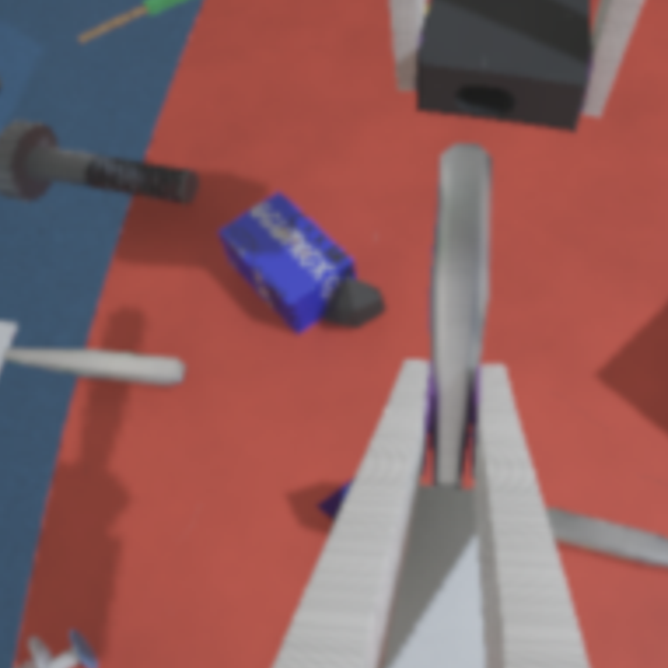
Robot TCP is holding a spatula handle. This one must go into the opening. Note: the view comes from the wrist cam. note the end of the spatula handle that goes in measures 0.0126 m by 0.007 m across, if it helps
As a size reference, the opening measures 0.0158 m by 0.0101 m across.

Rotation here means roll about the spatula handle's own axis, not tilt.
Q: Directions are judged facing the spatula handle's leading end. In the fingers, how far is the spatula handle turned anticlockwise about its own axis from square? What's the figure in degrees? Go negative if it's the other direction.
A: 0

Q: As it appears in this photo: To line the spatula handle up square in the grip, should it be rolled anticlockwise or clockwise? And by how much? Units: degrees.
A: 0°
